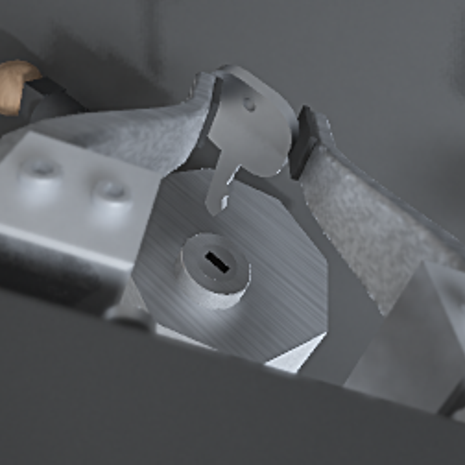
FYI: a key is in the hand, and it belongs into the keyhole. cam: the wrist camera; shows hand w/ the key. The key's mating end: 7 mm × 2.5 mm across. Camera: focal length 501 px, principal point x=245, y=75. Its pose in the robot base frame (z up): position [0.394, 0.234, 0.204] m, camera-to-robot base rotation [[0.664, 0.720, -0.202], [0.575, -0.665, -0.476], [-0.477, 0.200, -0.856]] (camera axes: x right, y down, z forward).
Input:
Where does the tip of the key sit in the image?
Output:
x=213, y=212
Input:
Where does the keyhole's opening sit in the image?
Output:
x=217, y=262
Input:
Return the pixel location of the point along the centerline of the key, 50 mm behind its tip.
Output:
x=249, y=112
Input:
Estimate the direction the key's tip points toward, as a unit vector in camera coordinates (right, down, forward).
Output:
[-0.22, 0.69, 0.69]
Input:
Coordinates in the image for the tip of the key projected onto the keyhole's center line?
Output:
x=220, y=257
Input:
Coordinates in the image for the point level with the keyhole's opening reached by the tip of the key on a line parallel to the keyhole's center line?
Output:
x=211, y=217
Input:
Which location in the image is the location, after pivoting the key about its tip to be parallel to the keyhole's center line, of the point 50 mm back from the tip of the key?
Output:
x=281, y=85
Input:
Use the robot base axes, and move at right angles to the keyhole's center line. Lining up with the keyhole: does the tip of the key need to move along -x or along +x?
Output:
+x
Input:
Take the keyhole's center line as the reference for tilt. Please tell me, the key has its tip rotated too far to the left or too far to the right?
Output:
Too far to the right.
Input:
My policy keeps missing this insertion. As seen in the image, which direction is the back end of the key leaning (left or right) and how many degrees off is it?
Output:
Left, 4 degrees
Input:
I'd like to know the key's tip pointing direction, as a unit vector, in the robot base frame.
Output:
[0.21, -0.91, -0.35]
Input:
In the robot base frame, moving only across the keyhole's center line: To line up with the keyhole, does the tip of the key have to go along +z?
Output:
yes
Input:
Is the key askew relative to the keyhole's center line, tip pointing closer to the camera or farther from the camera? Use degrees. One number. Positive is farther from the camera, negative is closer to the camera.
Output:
20
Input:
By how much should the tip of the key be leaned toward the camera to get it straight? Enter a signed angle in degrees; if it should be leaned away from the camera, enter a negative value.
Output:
20°
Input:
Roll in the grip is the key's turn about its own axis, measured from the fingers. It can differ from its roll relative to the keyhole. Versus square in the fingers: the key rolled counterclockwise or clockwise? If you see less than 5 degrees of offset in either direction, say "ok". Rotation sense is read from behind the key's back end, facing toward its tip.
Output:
clockwise
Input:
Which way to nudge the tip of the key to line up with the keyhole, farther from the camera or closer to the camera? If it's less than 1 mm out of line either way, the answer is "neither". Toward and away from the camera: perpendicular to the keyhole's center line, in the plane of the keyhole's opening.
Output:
closer
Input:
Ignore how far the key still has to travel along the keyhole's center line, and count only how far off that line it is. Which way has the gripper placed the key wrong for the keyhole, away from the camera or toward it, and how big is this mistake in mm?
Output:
Away from the camera, 15.5 mm.
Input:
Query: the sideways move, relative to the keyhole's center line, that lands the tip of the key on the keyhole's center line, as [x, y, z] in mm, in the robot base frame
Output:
[11.3, 2.7, 13.2]
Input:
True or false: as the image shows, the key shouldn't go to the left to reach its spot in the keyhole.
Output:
True
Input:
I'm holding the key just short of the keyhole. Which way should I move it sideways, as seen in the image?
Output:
Right.
